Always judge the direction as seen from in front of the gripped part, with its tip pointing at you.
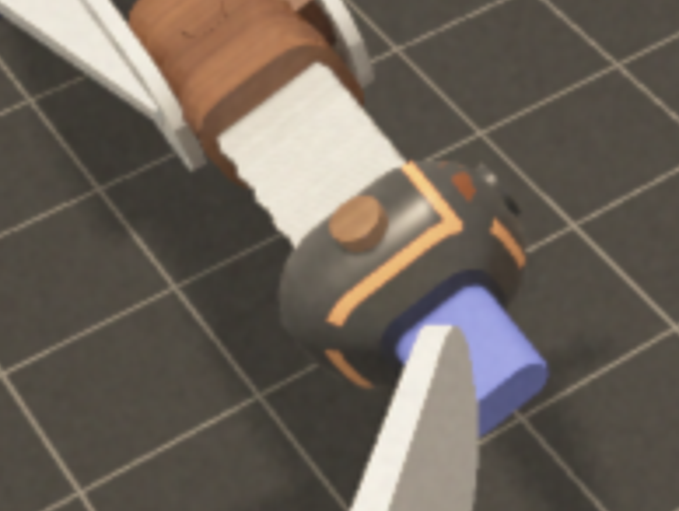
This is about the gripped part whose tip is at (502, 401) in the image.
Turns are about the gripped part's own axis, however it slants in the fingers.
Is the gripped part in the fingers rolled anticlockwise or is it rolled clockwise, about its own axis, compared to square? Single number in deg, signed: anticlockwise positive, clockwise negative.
14
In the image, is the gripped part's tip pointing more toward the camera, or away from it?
toward
